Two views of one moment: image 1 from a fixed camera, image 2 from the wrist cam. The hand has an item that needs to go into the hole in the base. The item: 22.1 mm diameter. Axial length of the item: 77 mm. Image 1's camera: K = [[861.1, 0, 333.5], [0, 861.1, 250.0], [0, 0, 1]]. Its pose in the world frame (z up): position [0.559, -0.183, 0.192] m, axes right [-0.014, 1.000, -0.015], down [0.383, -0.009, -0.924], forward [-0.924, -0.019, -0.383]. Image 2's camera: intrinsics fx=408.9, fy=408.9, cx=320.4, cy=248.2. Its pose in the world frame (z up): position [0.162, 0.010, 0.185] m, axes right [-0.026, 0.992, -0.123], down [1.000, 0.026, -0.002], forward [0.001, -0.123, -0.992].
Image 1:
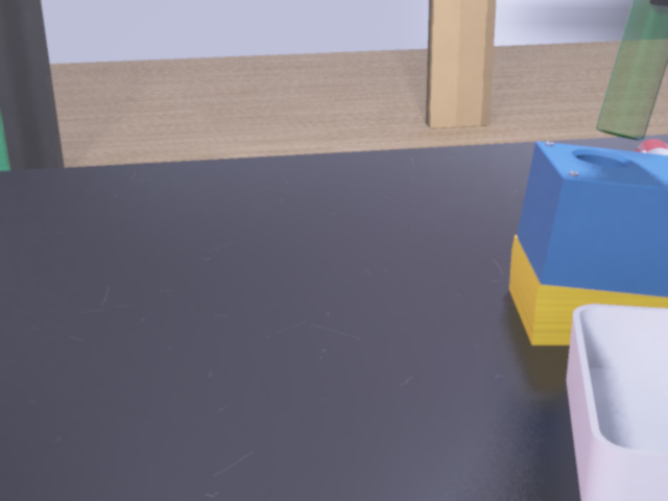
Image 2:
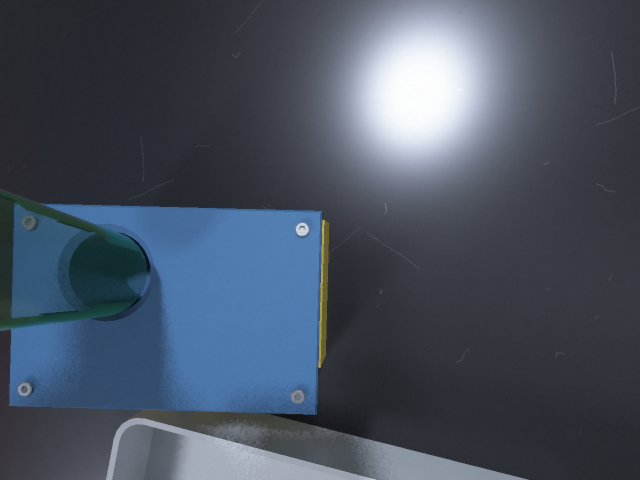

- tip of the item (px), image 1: x=619, y=135
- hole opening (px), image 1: x=601, y=158
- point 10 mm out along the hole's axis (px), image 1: x=606, y=137
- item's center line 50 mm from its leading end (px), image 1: x=652, y=25
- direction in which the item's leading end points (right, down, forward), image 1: [-0.20, 0.94, 0.27]
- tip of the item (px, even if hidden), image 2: x=104, y=273
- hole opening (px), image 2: x=106, y=272
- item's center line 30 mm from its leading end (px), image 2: x=35, y=265
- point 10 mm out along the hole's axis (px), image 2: x=85, y=274
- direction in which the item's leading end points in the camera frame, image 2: [-0.10, 0.11, 0.99]
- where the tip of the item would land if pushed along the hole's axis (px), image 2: x=125, y=270
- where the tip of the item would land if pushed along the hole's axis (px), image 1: x=613, y=158
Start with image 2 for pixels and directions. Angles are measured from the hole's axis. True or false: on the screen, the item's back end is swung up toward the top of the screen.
True
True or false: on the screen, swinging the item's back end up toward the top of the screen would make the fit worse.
True
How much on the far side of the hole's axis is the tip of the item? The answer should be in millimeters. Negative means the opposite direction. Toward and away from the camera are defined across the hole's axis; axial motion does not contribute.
-5.6
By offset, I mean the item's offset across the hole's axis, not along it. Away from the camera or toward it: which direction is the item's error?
Toward the camera.
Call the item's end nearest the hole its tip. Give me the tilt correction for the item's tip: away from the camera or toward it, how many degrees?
Toward the camera, 7°
